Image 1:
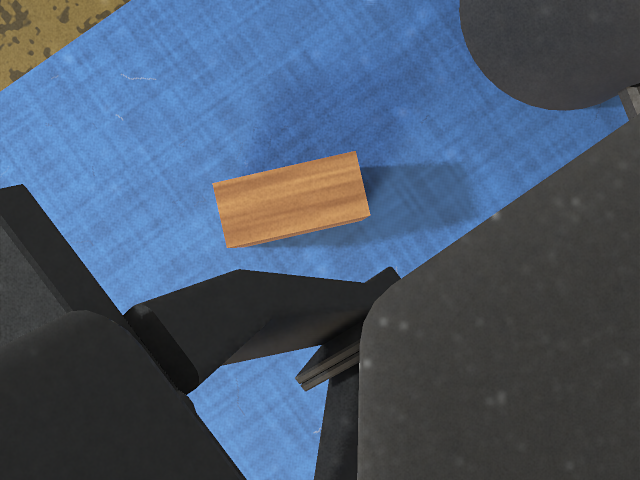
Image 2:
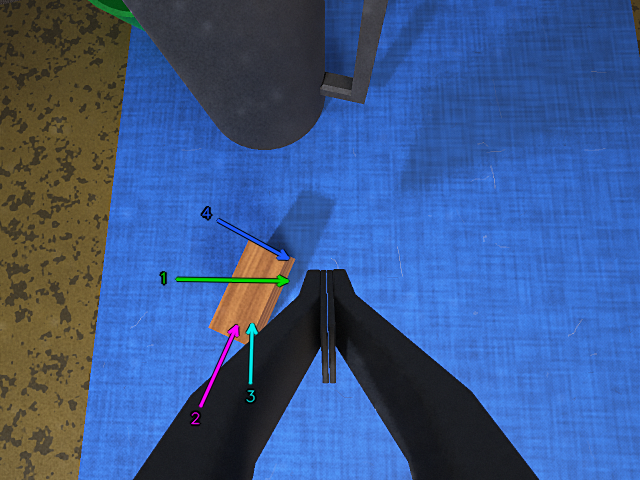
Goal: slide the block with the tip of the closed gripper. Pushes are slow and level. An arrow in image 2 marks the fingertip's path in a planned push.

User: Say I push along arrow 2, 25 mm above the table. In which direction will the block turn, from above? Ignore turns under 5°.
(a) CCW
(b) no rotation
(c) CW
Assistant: b
